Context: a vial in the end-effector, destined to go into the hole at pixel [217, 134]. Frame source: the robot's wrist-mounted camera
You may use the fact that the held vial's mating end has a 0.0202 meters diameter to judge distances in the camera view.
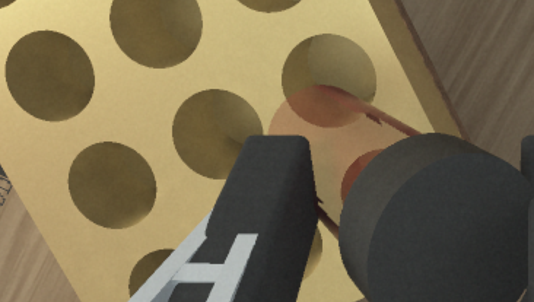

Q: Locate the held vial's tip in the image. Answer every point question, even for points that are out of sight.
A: (317, 135)
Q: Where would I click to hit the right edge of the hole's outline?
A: (263, 136)
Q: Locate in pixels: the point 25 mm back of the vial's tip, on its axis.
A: (364, 173)
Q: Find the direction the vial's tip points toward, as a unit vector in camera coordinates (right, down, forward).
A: [-0.43, -0.13, 0.89]
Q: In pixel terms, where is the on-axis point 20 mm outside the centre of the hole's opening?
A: (181, 165)
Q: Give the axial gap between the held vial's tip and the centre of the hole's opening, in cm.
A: 1.69
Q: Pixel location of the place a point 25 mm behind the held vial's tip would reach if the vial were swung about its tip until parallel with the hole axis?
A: (284, 181)
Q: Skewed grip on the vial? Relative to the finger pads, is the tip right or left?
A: Left
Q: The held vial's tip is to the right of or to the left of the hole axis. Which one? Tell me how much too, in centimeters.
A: 2.63 cm right
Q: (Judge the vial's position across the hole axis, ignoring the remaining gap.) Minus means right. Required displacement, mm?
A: 26.3 mm
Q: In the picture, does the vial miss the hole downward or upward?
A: It misses upward in the picture.
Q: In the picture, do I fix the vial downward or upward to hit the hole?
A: Fix it downward in the picture.
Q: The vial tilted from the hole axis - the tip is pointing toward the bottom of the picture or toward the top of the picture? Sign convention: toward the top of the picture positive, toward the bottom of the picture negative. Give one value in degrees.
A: -1
